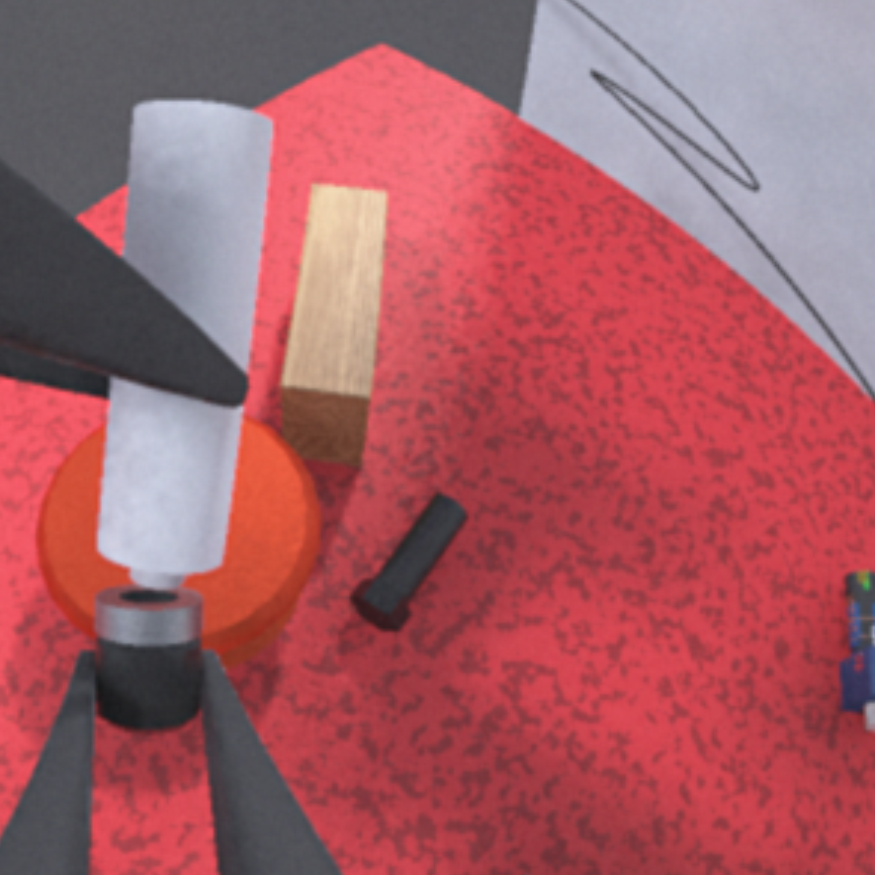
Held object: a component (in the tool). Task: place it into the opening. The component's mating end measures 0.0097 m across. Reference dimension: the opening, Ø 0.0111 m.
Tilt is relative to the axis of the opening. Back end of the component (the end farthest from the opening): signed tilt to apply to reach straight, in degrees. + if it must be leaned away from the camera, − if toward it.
7°

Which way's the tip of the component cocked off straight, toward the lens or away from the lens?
Away

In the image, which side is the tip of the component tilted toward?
Left

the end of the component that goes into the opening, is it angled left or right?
left

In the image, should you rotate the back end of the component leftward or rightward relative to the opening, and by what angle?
Leftward, 6°

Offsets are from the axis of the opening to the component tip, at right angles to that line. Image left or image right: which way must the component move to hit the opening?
Image left

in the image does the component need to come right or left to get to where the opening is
left

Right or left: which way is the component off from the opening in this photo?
It's off to the right.
